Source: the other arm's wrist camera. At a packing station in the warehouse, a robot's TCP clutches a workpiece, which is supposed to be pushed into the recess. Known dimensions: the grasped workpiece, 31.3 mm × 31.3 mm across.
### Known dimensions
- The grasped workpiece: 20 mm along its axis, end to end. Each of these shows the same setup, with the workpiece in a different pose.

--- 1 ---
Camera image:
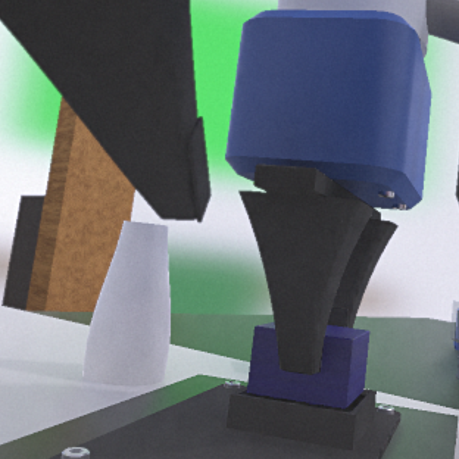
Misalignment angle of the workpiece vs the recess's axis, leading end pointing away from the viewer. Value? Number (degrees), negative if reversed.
0
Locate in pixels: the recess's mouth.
[308, 392]

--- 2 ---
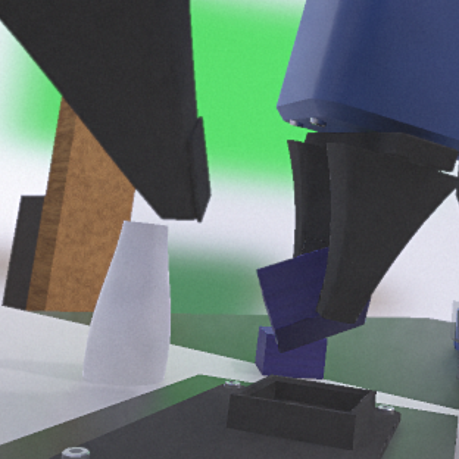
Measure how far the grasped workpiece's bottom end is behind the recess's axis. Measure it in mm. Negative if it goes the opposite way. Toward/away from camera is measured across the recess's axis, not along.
-2.2
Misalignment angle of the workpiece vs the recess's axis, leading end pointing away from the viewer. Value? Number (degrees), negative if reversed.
-22
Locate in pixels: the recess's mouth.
[308, 392]

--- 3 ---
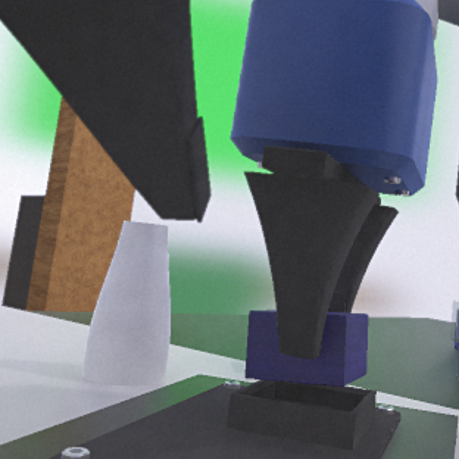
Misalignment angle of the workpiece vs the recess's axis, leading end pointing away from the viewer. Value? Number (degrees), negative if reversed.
-3
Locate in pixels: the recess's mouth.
[308, 392]

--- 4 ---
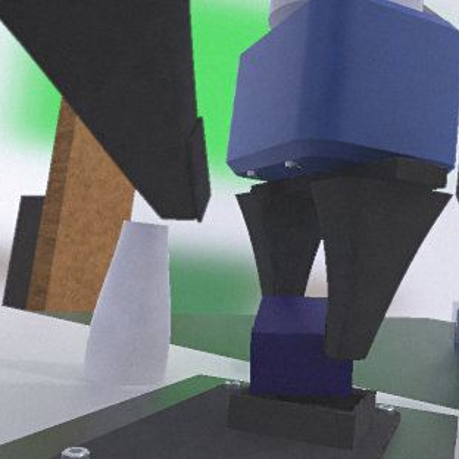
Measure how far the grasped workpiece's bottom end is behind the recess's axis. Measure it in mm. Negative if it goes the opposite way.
3.5
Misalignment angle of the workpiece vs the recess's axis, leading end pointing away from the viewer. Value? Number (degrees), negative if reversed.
17
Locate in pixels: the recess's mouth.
[308, 392]

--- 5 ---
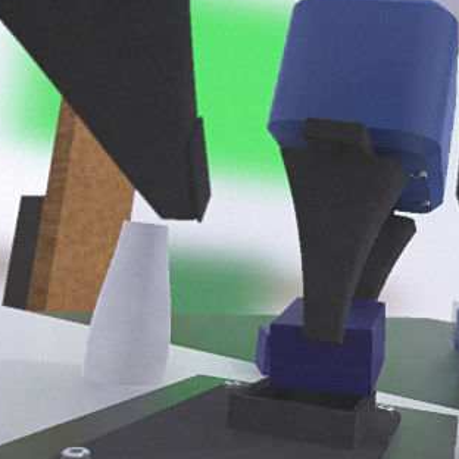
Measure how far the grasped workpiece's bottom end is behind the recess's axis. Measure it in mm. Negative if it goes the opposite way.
-0.4
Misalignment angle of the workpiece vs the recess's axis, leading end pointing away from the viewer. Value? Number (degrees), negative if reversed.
12
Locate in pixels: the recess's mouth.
[308, 392]

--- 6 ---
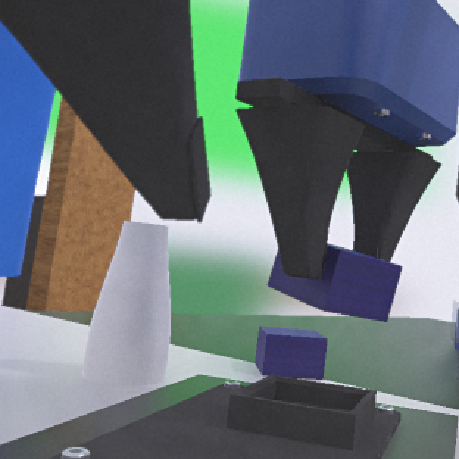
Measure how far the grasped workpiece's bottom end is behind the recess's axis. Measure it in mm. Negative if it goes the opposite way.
13.1
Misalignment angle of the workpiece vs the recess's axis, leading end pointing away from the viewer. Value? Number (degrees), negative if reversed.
3
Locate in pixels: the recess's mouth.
[308, 392]

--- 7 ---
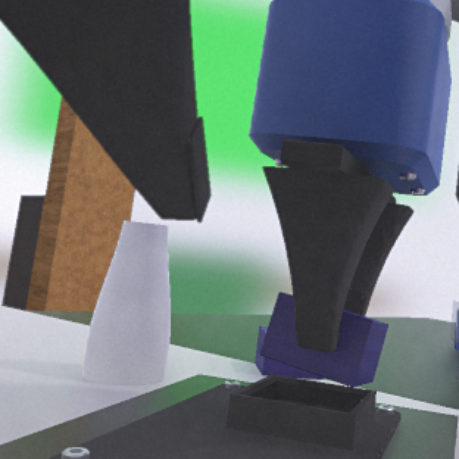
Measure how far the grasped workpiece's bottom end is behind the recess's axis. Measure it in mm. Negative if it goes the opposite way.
0.2
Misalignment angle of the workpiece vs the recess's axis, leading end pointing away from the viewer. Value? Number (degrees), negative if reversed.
-3
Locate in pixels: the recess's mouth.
[308, 392]

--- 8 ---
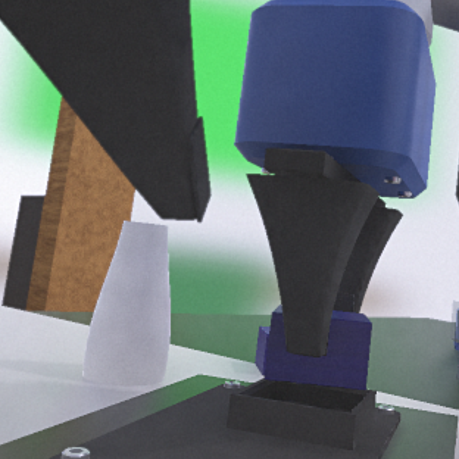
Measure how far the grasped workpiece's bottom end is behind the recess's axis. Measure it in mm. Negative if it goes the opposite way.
2.3
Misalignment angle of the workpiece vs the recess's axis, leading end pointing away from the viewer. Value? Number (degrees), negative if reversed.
0
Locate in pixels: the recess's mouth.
[308, 392]
